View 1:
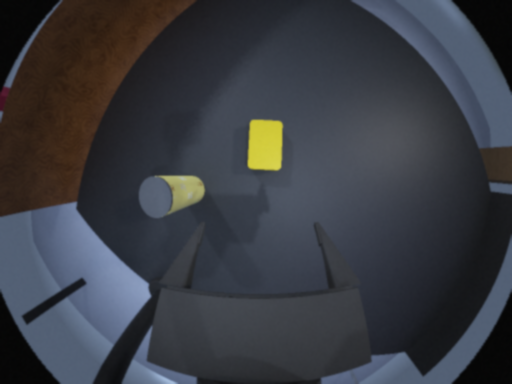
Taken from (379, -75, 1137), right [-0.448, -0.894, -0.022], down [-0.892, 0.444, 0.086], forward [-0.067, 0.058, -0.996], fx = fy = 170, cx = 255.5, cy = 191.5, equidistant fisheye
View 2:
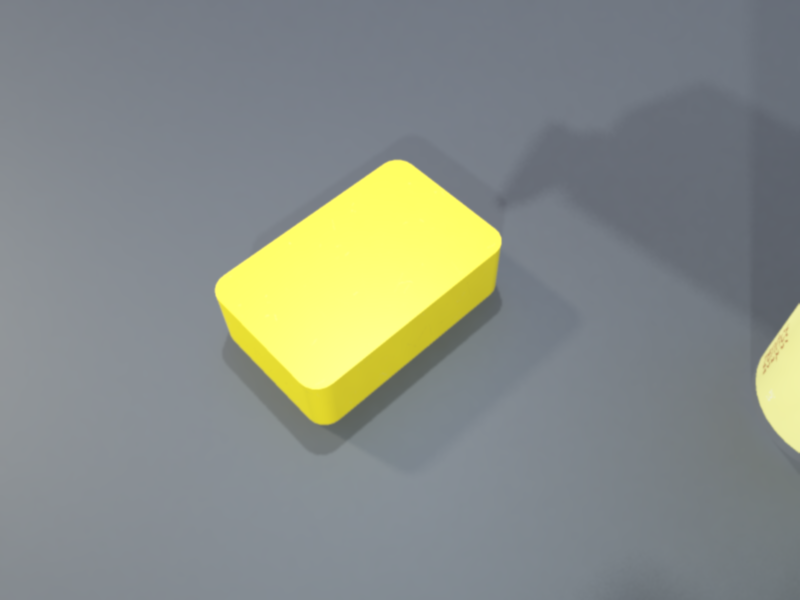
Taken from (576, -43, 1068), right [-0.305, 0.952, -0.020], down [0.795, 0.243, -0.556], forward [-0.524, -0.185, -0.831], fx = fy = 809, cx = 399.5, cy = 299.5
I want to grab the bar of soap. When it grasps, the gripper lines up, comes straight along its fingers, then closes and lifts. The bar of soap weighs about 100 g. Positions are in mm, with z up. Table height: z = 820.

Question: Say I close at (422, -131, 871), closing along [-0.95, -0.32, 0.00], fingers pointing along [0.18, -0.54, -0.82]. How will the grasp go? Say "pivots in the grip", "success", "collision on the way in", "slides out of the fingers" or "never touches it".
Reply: never touches it
